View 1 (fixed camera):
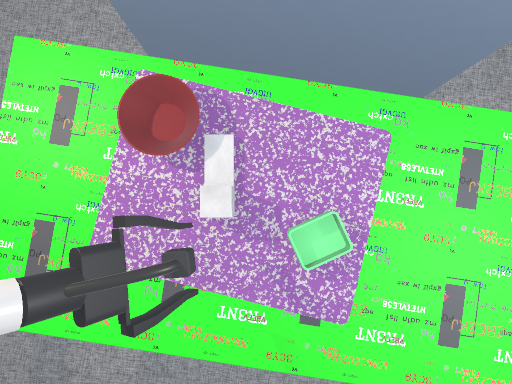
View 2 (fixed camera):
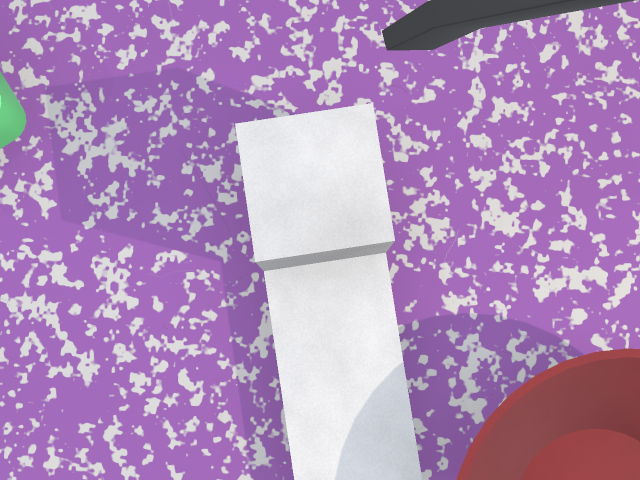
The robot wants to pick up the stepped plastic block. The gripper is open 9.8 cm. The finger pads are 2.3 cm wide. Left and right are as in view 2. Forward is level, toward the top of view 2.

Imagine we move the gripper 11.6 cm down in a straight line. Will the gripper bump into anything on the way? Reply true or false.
true
